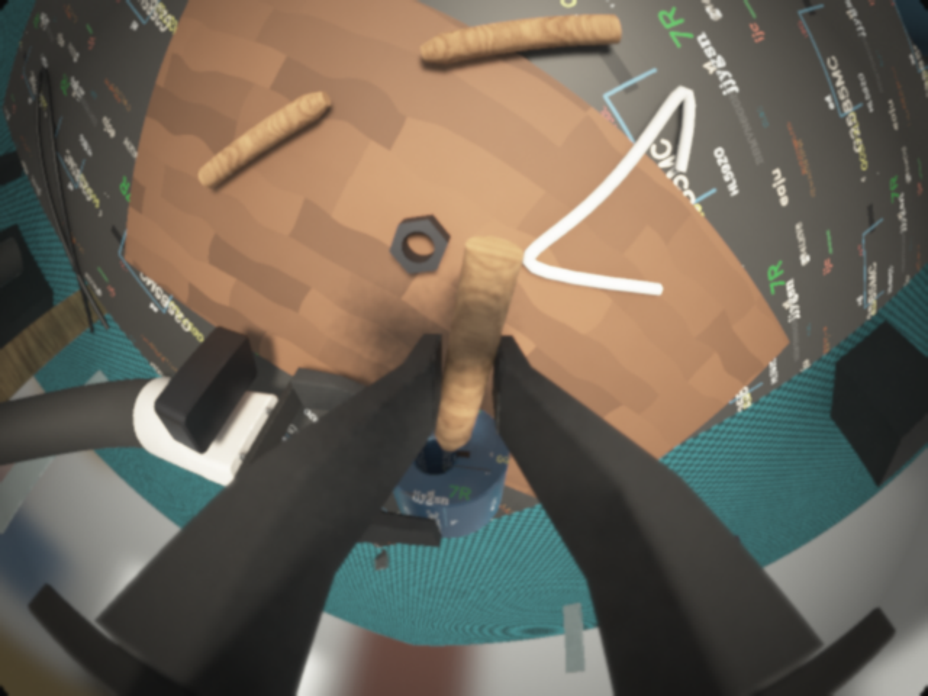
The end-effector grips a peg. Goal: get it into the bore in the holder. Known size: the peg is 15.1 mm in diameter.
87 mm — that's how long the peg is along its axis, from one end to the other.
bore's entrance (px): (435, 454)
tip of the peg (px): (449, 442)
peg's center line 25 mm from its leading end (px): (458, 406)
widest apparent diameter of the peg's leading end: 19 px
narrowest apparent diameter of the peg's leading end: 16 px
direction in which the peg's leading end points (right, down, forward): [-0.16, 0.74, 0.66]
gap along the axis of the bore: 4.8 mm
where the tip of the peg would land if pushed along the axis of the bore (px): (449, 449)
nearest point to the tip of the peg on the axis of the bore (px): (434, 448)
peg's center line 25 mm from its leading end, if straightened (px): (447, 404)
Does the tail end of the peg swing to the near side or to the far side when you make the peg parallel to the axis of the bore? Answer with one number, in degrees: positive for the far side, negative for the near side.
2
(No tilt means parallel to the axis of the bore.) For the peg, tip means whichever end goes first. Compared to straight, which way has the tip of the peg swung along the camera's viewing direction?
Away from the camera
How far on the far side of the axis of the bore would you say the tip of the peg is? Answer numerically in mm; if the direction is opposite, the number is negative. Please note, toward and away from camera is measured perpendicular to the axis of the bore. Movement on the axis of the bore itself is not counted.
2.2
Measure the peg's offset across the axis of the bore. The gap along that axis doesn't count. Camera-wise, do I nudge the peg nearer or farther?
nearer
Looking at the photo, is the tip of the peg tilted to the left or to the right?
To the left.
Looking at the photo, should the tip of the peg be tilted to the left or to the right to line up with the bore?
To the right.
